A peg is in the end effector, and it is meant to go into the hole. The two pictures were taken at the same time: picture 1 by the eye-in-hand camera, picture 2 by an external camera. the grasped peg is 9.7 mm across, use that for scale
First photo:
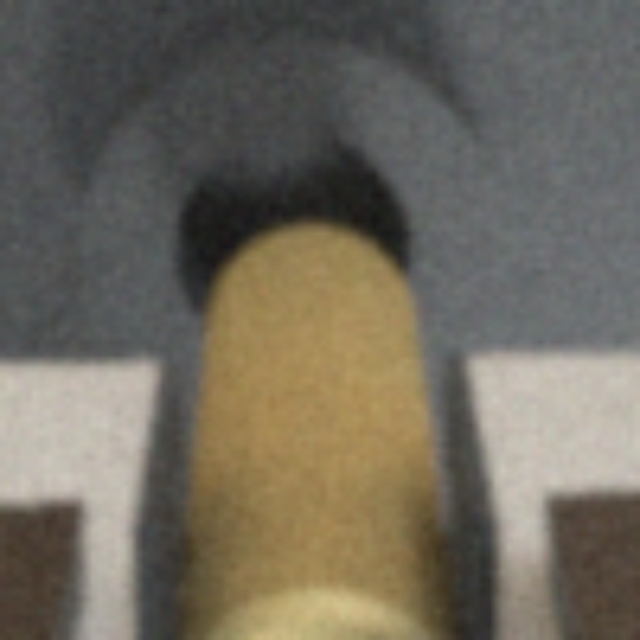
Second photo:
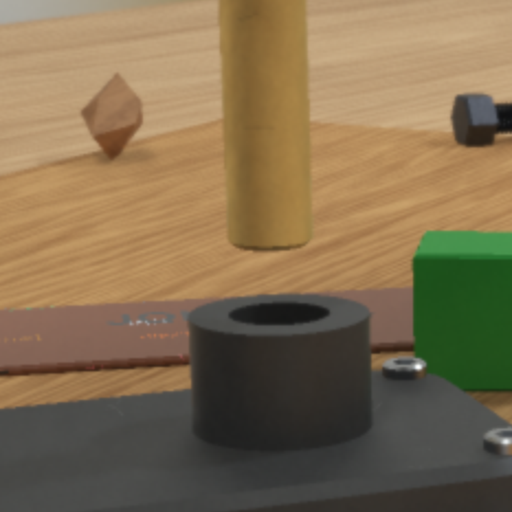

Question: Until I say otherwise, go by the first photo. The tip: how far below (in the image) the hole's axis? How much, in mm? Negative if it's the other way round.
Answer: 2

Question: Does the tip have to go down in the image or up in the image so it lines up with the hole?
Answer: up

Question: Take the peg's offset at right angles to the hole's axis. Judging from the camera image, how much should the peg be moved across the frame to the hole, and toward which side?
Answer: 1 mm toward the left

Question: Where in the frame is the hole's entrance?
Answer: (293, 249)

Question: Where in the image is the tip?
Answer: (311, 326)

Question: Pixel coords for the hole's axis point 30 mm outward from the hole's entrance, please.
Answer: (293, 391)

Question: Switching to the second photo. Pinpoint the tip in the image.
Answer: (270, 244)

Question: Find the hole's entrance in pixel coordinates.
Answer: (279, 313)

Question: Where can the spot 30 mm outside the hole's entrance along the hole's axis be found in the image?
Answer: (270, 54)

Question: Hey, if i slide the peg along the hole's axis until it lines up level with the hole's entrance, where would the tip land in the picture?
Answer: (272, 317)

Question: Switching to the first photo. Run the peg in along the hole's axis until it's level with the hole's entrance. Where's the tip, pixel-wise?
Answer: (311, 288)
